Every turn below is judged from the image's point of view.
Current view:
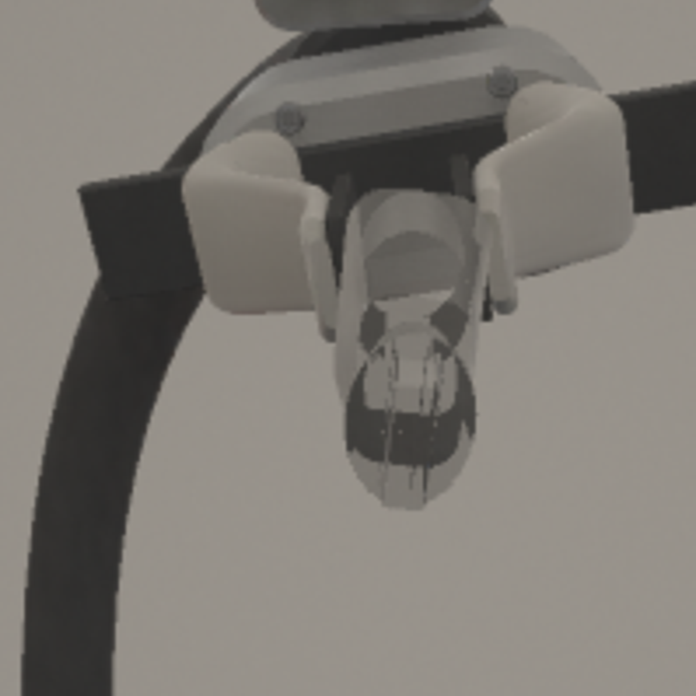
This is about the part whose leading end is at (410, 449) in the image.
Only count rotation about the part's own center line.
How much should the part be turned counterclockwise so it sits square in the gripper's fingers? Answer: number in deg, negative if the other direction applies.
16.2
